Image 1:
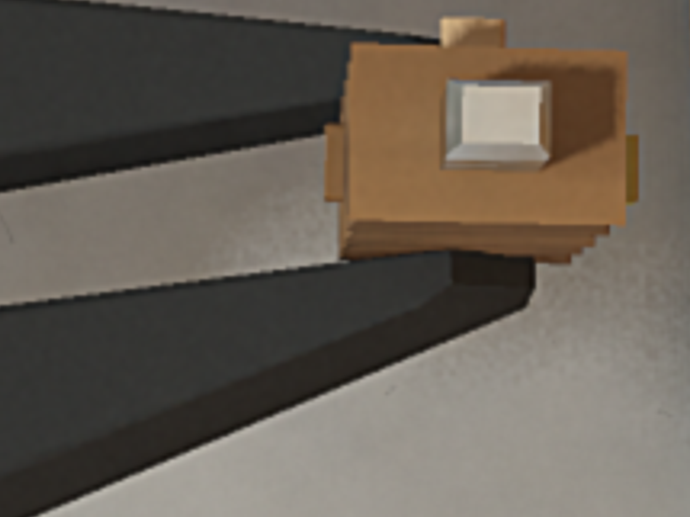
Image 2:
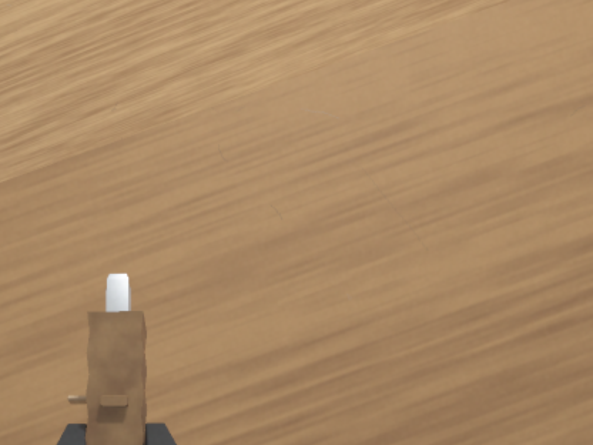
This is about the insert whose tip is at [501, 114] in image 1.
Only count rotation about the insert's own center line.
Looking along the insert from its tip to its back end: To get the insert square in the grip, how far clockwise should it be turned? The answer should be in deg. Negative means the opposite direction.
-4

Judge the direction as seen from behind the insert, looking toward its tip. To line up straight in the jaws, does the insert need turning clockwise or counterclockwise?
Clockwise

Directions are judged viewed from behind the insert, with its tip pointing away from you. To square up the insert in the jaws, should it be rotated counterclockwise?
No

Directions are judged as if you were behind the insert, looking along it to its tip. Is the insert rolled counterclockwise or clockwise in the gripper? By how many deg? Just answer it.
Counterclockwise, 4°
